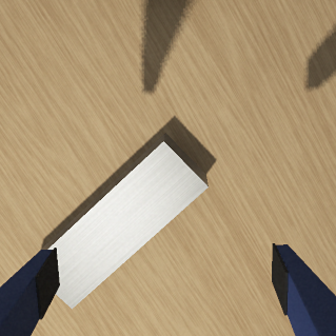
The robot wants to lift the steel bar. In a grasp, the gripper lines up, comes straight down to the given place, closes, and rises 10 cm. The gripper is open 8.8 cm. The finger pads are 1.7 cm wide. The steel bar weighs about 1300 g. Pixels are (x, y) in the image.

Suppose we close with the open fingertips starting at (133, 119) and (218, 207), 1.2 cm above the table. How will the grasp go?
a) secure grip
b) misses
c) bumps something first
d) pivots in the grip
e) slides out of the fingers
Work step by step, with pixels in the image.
Way in: clear.
The fingers overlap it by 1.6 cm from their tips.
Width at the pads: 4.3 cm
Once gripped, the pads press on it head-on.
Weight: about 1300 g
Center of mass: (119, 220), 6.1 cm horizontally from the middle of where it's gripped
That's more twist than the pads can resist.
Answer: d
